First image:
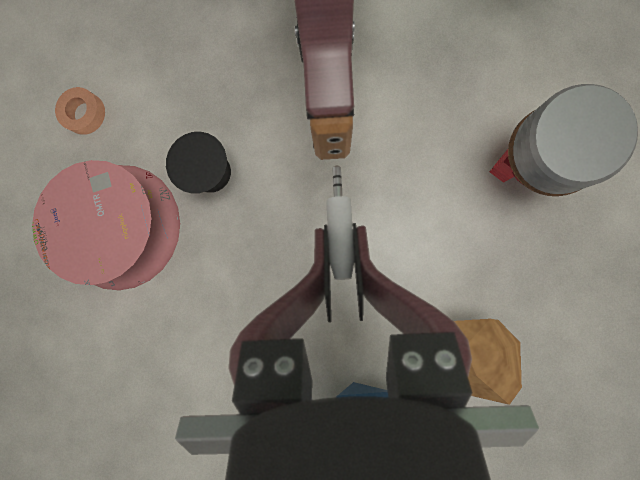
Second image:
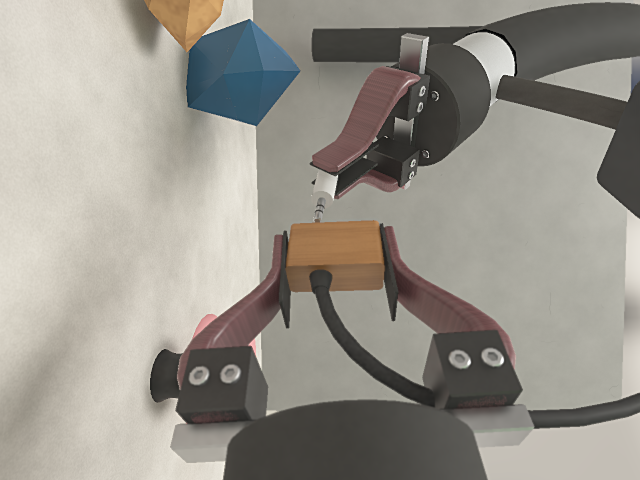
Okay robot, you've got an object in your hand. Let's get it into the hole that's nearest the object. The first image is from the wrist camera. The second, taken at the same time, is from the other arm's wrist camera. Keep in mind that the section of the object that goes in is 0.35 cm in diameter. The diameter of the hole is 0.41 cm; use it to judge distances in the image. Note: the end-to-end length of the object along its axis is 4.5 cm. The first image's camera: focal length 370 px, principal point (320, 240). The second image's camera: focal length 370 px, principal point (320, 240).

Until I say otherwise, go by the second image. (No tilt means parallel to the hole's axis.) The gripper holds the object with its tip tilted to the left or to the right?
The tip is tilted to the left.
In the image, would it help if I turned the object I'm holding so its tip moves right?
Yes
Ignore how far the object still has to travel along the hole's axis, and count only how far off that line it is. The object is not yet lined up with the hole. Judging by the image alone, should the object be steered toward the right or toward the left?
Toward the right
